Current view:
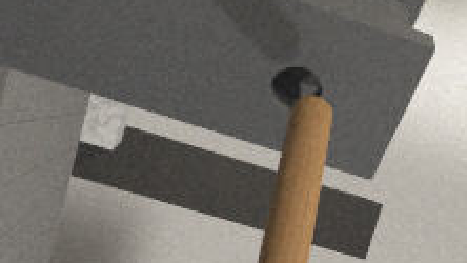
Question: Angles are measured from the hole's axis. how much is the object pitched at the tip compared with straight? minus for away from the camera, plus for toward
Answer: +8°
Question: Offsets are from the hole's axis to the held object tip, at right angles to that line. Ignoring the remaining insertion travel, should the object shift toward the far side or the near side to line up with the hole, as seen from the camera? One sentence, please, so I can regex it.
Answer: It should shift toward the far side.
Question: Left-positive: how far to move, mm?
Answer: 3.1 mm
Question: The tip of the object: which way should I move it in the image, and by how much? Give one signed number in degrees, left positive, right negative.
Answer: 6°
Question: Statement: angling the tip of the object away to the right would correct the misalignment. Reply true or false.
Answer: false
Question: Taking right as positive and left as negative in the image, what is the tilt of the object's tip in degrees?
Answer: 6°
